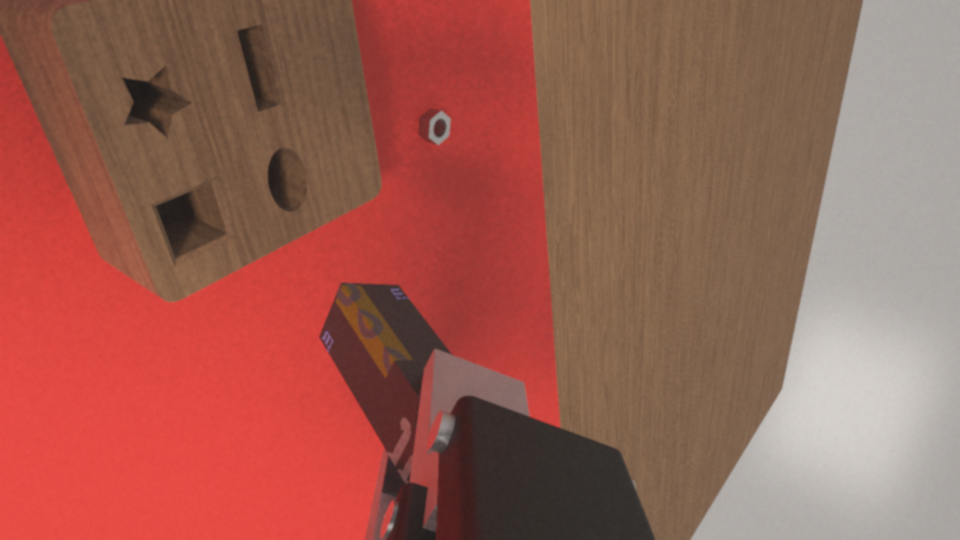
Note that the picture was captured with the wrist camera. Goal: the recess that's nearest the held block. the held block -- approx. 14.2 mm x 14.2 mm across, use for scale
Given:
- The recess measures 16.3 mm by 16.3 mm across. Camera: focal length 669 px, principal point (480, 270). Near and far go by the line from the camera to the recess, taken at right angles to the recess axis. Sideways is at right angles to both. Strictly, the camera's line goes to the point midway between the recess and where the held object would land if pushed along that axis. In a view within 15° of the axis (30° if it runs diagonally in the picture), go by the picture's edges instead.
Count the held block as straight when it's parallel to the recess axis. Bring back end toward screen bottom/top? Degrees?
Toward screen top, 21°
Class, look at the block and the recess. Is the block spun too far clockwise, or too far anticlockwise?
clockwise
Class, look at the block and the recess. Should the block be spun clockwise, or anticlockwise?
anticlockwise
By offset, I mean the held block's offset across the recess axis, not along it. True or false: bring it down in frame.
False
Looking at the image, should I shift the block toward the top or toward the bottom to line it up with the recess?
Shift it toward the top of the image.
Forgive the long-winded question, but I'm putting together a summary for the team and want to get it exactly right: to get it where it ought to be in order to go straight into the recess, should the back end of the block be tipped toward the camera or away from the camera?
Away
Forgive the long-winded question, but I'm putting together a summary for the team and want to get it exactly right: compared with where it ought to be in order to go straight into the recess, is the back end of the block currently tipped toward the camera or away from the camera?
Toward
